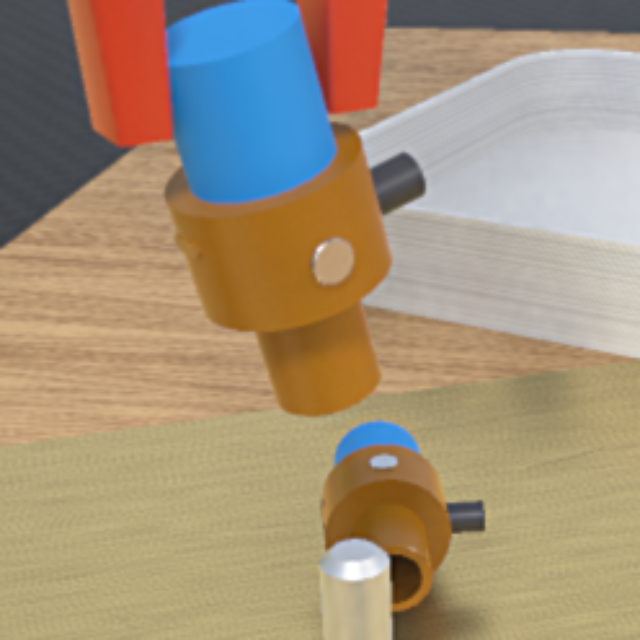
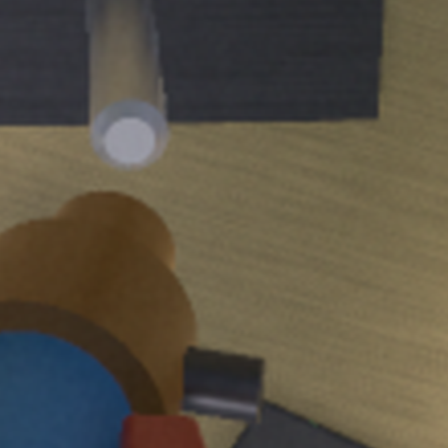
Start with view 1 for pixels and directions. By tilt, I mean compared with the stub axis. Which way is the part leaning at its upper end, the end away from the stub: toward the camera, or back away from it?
Toward the camera
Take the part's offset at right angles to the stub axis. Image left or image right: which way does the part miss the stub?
Image left
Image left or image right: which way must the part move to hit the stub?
Image right
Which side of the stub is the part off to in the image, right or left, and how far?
Left, 2.3 mm
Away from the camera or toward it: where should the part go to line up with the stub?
Away from it
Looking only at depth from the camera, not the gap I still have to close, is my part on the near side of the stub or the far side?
It's on the near side.
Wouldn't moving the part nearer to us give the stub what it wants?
No
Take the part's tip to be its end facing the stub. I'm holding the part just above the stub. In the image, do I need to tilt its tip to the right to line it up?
No
